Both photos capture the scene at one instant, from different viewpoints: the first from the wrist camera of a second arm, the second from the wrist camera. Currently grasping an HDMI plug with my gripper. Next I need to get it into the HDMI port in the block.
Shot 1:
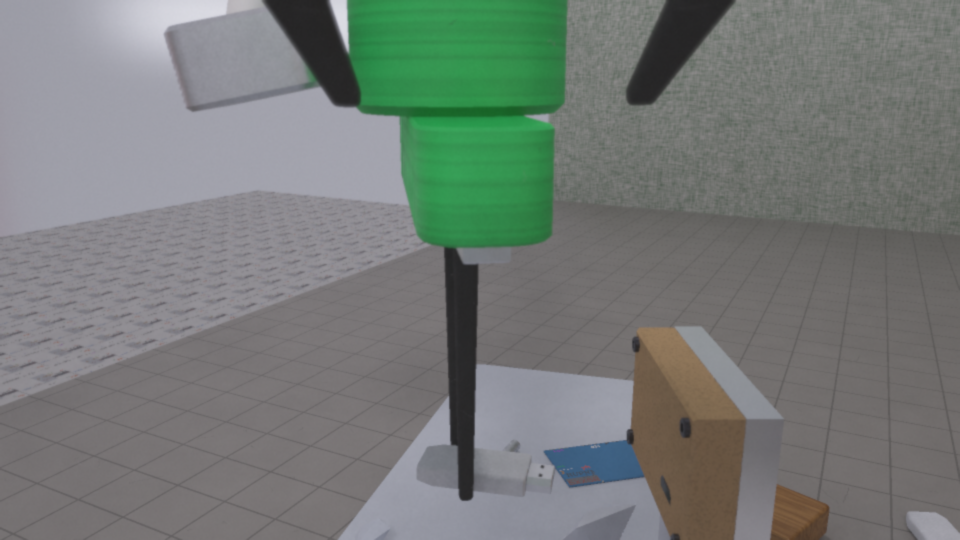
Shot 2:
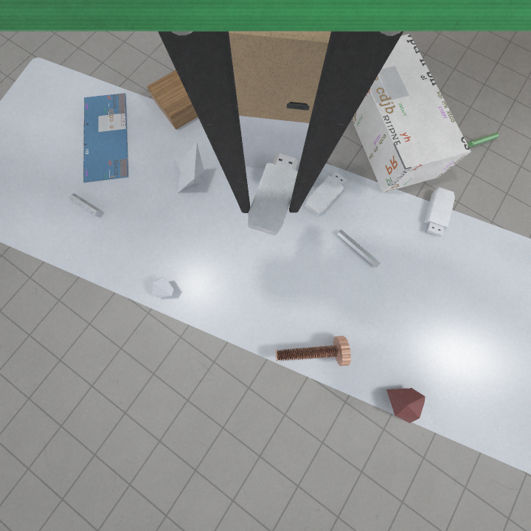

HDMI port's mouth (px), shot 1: (665, 488)
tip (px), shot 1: (553, 478)
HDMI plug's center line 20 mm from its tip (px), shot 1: (497, 471)
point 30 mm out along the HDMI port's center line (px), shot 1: (580, 488)
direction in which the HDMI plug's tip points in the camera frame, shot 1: [0.98, 0.07, -0.18]
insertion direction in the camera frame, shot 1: [1.00, 0.00, 0.01]
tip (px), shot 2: (287, 157)
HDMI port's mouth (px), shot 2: (298, 106)
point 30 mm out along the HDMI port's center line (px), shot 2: (293, 146)
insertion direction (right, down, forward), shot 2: [0.12, -0.97, 0.20]
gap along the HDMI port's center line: 39.5 mm
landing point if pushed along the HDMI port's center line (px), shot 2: (293, 102)
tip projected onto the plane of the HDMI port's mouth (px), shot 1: (663, 478)
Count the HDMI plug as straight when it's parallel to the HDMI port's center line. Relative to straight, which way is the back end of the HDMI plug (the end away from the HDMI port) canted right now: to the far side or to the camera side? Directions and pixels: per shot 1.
Far side
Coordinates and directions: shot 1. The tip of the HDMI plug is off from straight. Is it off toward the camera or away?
toward
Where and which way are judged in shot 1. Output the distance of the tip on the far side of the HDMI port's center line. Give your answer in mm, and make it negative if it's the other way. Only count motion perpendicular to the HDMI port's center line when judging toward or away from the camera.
1.8
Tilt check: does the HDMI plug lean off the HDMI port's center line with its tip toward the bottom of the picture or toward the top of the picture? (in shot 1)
down
